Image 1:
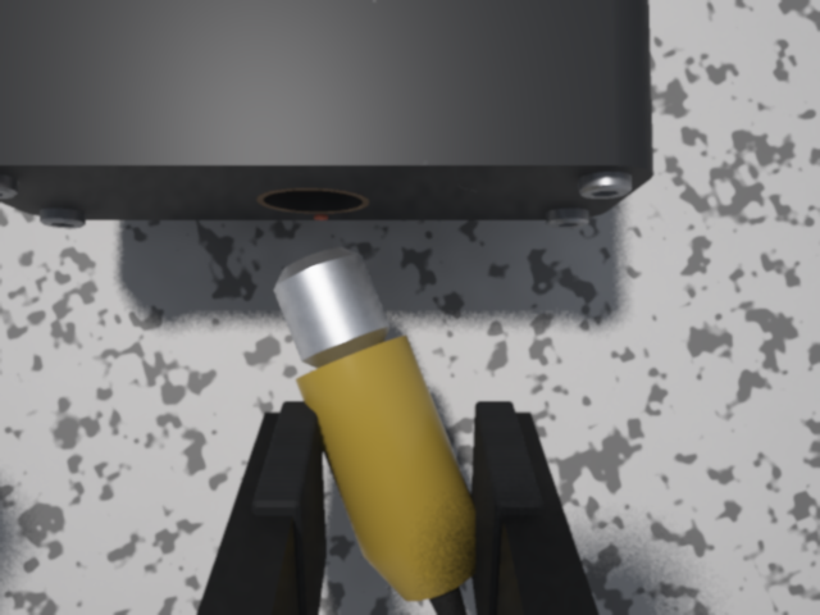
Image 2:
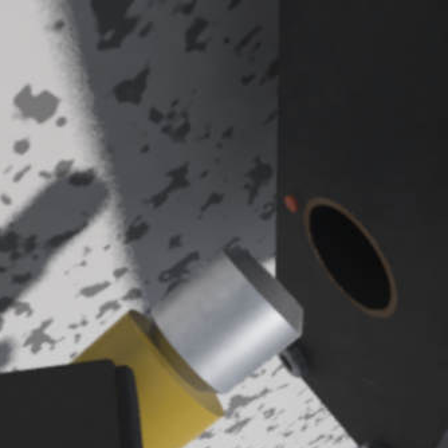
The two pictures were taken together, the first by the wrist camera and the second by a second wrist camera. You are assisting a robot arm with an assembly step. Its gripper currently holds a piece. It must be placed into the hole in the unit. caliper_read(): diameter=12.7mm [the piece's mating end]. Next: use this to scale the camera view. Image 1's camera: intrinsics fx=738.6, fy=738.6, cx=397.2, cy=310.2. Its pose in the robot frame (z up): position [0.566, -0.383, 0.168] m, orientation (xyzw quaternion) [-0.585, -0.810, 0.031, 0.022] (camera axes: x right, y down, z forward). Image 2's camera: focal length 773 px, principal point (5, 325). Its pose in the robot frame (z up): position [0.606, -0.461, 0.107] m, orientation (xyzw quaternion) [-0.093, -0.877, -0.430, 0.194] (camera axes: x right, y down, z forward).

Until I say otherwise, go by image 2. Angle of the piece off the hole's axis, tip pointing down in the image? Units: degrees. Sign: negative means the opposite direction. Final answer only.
-10
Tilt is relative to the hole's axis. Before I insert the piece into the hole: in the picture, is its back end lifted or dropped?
Dropped
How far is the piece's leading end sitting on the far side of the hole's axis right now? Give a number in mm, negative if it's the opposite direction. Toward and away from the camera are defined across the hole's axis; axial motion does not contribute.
0.8
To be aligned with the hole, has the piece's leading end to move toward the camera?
Yes
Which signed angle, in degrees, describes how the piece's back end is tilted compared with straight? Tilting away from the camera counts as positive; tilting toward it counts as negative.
+20°
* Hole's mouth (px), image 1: (313, 201)
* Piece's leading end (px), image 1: (313, 260)
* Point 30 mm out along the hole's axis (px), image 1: (311, 430)
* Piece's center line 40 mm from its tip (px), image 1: (424, 543)
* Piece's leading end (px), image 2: (274, 279)
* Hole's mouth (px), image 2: (348, 257)
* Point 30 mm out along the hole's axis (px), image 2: (106, 399)
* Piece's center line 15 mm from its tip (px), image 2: (169, 367)
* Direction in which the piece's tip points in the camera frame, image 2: [0.69, -0.65, -0.31]
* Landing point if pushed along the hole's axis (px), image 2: (335, 243)
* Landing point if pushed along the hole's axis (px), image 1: (313, 205)
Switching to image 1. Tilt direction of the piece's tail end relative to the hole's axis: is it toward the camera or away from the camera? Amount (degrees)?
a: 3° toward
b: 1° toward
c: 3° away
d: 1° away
a
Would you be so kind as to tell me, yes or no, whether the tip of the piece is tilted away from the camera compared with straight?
Yes
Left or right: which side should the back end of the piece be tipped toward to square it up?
Left
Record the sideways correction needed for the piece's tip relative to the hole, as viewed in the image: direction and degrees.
Right, 22°
